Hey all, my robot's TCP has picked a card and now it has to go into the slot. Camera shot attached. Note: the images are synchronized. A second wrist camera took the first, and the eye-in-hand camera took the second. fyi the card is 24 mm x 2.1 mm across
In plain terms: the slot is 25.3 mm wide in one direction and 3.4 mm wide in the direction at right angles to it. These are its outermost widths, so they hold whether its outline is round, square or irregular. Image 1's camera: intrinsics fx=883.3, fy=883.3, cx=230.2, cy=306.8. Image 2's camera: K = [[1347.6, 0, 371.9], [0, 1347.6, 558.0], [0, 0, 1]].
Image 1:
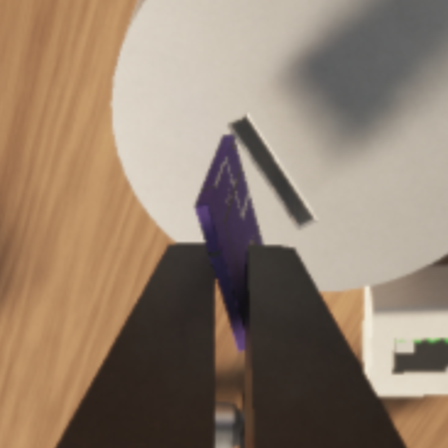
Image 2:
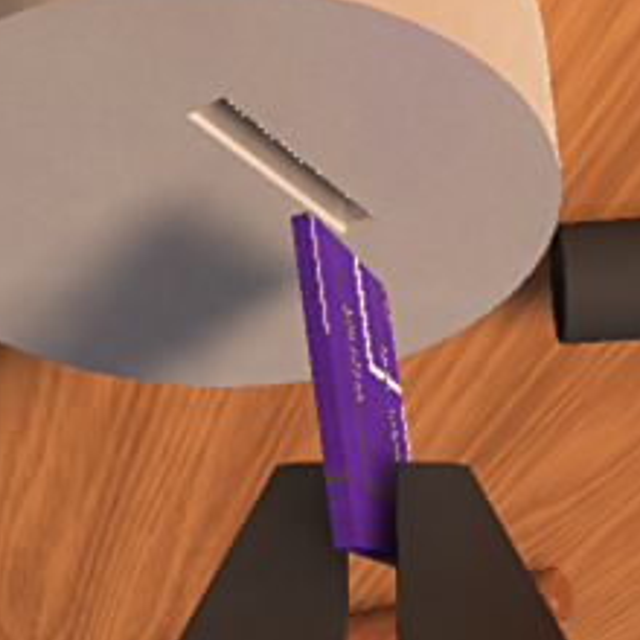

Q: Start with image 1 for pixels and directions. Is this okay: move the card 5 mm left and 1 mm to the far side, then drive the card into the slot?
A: Not yet. That move goes the wrong way. Swing the card's rear end 4° right and 11° to the far side, pivoting on its leading end. Roll it 16° counterclockwise, as seen from its rear end. Shift the card 5 mm right and 1 mm to the far side. Then guide it straight in.
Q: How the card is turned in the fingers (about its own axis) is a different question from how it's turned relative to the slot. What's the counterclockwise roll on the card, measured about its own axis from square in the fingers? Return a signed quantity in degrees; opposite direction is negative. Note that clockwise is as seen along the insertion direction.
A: 18
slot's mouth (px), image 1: [274, 174]
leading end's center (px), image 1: [245, 198]
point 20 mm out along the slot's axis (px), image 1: [273, 237]
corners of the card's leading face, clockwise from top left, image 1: [221, 135], [233, 132], [267, 257], [256, 260]
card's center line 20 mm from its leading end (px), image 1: [232, 246]
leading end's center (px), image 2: [341, 253]
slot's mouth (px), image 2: [288, 171]
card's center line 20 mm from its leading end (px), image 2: [368, 442]
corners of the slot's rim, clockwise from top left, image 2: [195, 116], [222, 101], [371, 220], [345, 231]
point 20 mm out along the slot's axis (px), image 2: [295, 341]
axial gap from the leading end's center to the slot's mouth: 10 mm
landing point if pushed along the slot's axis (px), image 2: [337, 173]
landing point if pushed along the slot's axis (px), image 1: [247, 169]
